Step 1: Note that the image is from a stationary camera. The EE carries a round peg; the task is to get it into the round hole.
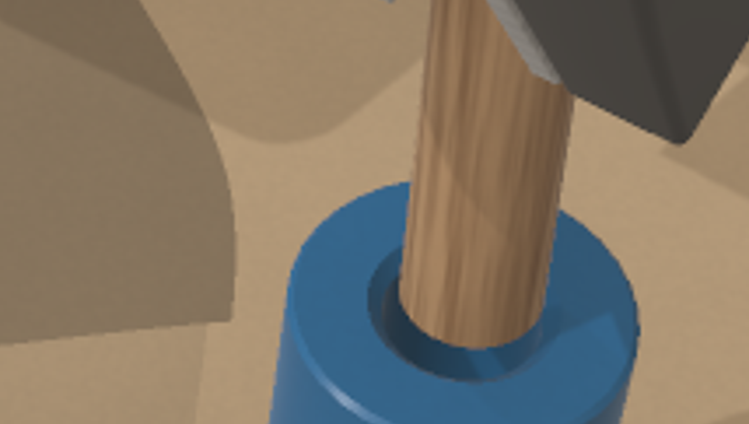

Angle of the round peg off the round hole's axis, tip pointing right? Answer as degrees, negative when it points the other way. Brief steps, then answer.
Tip at [471, 291]
20 mm back along its center line: [502, 58]
If it were straight, that would be at [516, 58]
The difference has a component of 13.4 px left
At about 18.16 px/mm, that's 13.4 / 18.16 = 0.7 mm
Its back end leans asin(0.7 / 20) = 2° that way, so its tip points right
Answer: +2
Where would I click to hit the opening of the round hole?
[464, 306]
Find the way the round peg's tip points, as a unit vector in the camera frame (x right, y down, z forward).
[-0.03, 0.67, 0.75]
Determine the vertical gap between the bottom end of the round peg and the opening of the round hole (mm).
1.3 mm
